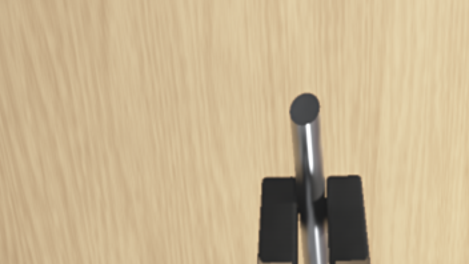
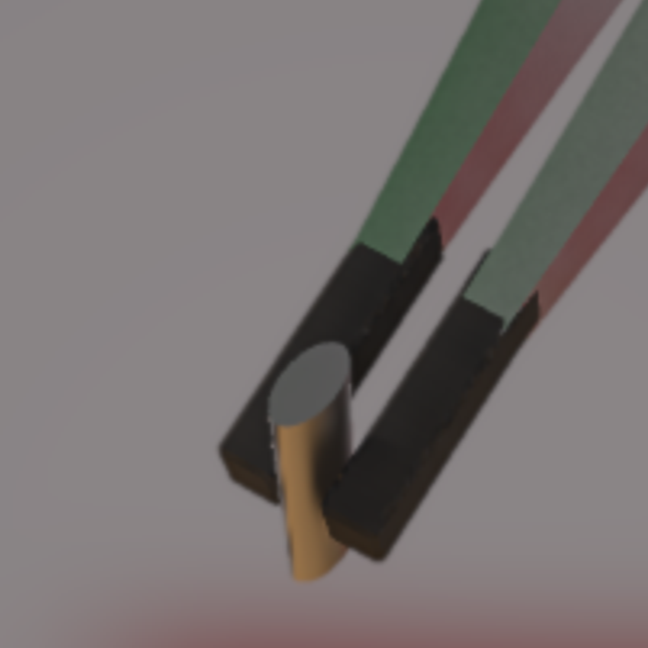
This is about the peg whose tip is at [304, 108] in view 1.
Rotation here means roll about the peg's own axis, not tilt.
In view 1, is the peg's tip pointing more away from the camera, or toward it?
toward
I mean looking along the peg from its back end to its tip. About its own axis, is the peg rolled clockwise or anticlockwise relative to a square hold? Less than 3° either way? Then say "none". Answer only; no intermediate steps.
anticlockwise
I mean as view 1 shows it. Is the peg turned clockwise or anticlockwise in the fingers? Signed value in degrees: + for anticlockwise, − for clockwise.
-5
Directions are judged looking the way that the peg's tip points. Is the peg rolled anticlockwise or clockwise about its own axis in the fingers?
anticlockwise
